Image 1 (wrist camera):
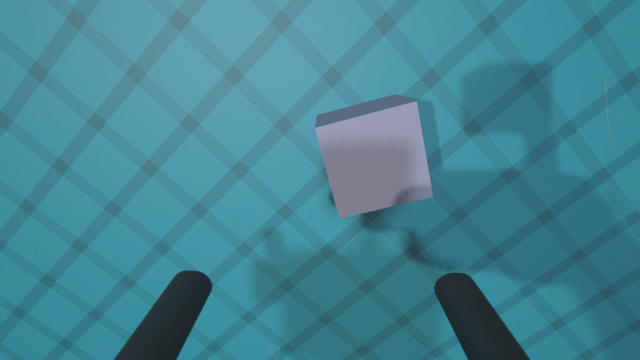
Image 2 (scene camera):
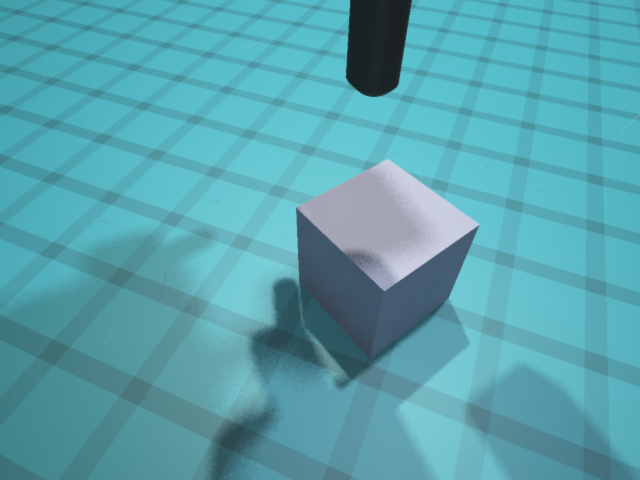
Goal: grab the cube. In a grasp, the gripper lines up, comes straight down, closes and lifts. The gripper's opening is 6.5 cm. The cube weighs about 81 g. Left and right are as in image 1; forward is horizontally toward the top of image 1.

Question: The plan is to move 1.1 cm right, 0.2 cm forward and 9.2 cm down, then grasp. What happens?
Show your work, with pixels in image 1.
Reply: Open fingertips: (285, 179) and (402, 180)
Their height above the table: 1.3 cm
Way in: a finger hits the cube at (433, 196).
Answer: A finger hits the cube on the way in.
